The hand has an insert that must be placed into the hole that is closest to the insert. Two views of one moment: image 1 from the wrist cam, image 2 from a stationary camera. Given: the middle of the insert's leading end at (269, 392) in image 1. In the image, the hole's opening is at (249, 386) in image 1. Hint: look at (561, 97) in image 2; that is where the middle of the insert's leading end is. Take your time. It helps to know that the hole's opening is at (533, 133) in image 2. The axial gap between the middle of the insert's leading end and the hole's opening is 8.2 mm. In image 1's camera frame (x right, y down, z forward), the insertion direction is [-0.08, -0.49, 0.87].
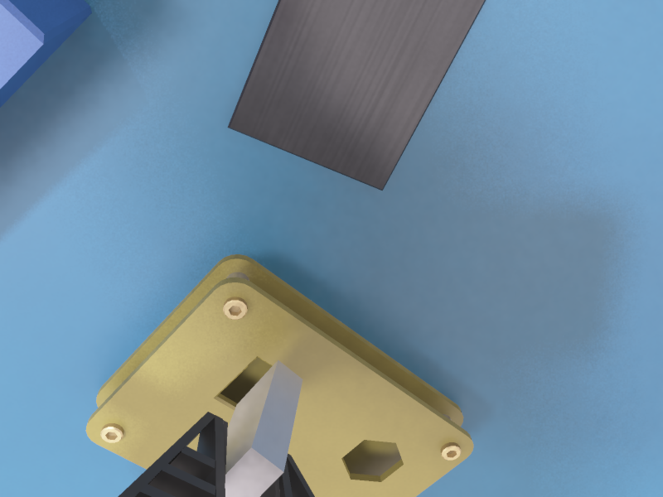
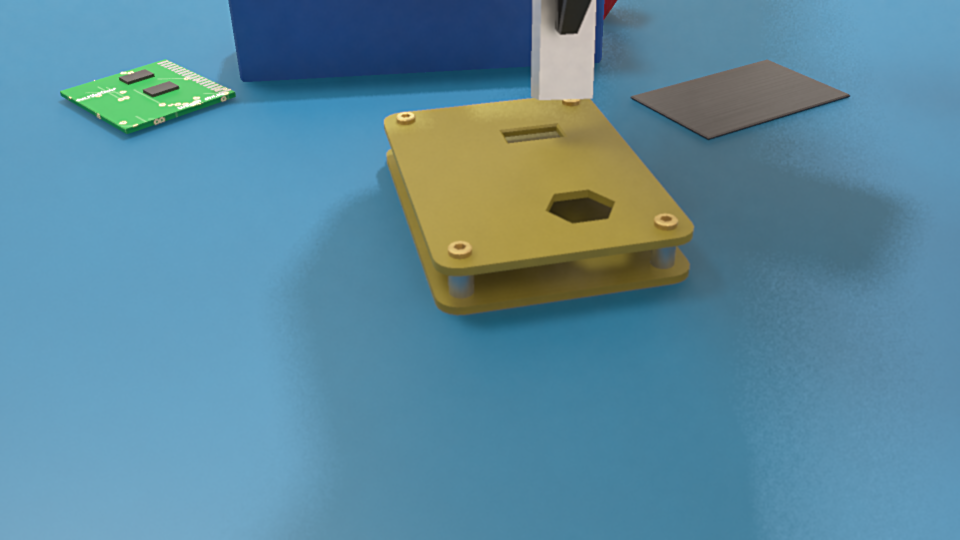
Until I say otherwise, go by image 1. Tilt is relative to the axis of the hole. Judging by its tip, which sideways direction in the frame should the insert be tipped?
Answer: Left
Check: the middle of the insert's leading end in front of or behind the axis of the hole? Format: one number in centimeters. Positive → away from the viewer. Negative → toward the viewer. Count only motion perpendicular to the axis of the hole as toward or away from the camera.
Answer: -0.57
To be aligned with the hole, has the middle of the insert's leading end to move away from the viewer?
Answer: Yes
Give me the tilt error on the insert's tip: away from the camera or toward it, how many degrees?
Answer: Away from the camera, 13.2°
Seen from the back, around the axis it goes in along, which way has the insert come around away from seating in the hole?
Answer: Counterclockwise
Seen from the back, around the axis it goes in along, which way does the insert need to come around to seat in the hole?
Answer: Clockwise
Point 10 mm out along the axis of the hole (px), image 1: (247, 420)
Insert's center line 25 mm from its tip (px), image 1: (246, 468)
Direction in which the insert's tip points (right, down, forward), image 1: [0.05, -0.27, 0.96]
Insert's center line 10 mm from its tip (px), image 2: (562, 54)
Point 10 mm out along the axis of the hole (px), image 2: (533, 94)
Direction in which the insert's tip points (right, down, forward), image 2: [0.00, 0.96, 0.29]
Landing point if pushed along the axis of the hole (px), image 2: (560, 129)
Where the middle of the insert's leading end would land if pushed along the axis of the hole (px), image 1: (269, 365)
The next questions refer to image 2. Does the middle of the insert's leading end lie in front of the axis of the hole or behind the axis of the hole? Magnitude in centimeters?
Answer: Behind, 0.23 cm
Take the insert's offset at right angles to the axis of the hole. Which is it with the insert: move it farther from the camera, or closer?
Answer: Move it closer to the camera, 2.3 mm.
